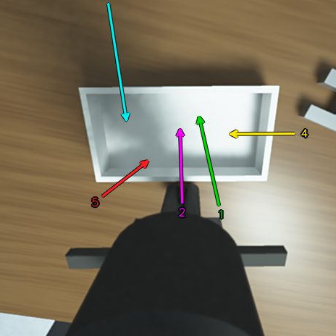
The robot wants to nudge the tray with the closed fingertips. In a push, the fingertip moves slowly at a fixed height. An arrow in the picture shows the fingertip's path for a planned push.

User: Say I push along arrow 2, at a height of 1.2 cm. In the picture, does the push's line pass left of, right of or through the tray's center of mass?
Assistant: Through it

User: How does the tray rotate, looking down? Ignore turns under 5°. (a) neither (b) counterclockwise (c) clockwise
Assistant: a
